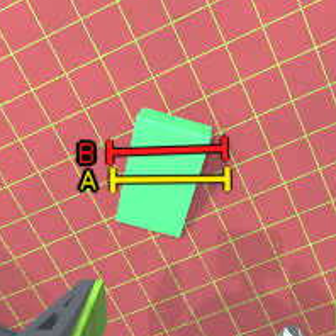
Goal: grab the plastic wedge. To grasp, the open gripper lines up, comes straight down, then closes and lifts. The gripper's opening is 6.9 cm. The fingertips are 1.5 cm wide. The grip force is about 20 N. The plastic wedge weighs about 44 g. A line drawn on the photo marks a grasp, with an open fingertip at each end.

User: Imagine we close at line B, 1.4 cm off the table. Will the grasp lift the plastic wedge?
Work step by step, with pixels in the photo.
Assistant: Open fingertips: (109, 152) and (224, 148)
Way in: clear.
The fingers overlap it by 1.1 cm from their tips.
Width at the pads: 4.9 cm
Once gripped, the pads press on it about 15° from head-on.
Weight: about 44 g
Center of mass: (164, 163), 1.1 cm horizontally from the middle of where it's gripped
The pads can hold that.
Answer: Yes.
